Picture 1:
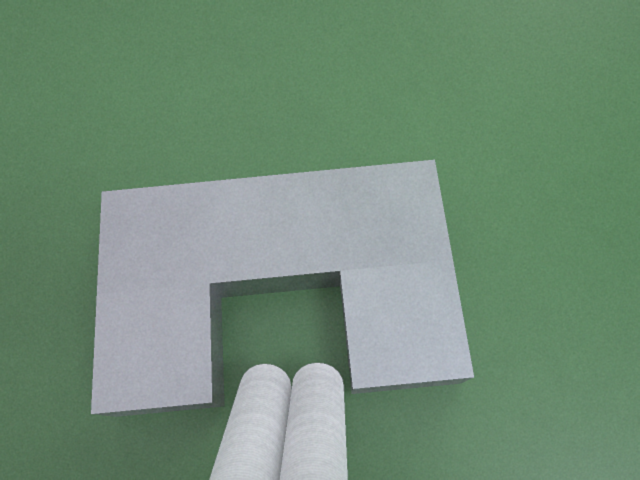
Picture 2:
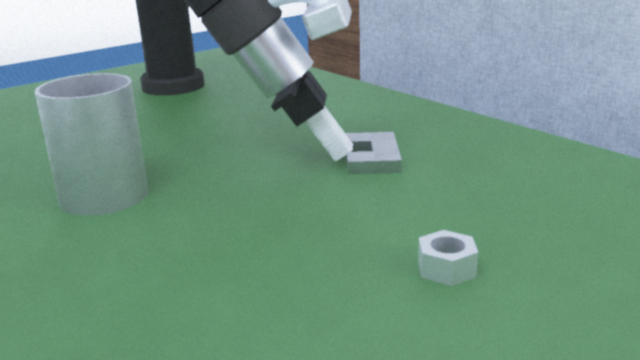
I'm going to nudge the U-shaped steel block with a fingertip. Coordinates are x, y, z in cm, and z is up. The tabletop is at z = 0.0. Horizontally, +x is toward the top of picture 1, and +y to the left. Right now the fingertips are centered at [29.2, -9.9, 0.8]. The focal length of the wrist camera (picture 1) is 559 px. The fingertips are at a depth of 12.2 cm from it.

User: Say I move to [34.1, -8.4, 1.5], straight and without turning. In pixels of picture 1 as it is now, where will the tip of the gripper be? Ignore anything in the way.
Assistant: [228, 193]

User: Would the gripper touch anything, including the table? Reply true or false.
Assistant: true
